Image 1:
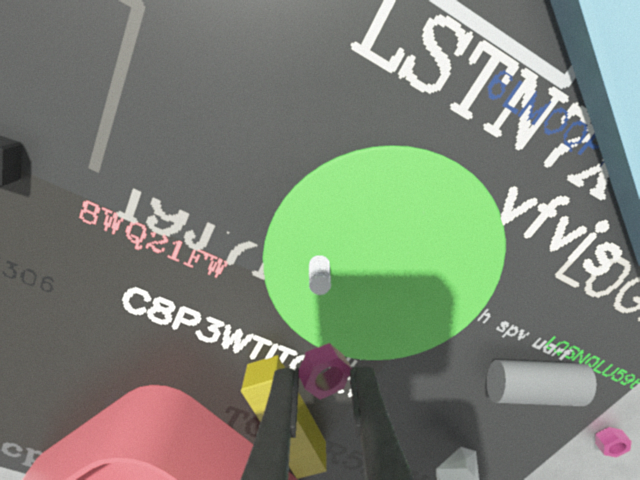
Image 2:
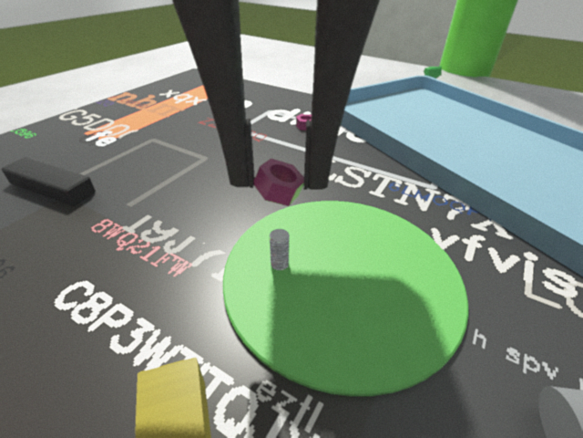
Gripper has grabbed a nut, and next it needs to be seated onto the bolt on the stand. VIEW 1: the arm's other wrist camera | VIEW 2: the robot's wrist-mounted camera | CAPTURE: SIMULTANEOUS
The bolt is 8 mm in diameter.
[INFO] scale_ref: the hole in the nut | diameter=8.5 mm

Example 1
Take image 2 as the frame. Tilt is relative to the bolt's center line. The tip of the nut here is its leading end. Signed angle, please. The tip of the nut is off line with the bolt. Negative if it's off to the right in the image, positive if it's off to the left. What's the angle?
21°
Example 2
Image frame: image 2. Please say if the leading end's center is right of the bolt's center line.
no
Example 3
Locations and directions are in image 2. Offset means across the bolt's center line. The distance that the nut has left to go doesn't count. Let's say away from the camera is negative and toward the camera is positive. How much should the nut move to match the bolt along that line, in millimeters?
-10 mm
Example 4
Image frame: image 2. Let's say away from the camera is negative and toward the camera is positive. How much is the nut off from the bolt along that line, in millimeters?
+10 mm
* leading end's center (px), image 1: [320, 362]
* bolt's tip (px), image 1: [319, 285]
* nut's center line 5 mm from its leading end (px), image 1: [326, 374]
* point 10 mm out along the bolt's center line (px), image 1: [319, 302]
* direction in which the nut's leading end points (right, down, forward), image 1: [-0.36, -0.38, 0.85]
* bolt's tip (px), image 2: [279, 234]
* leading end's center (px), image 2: [275, 190]
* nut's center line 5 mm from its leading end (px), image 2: [281, 178]
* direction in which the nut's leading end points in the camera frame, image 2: [-0.37, 0.71, 0.60]
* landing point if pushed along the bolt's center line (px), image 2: [276, 253]
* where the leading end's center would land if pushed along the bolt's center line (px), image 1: [319, 309]
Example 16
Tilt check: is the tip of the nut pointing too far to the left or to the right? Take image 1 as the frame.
left
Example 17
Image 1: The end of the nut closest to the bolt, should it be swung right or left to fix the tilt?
It should be swung right.
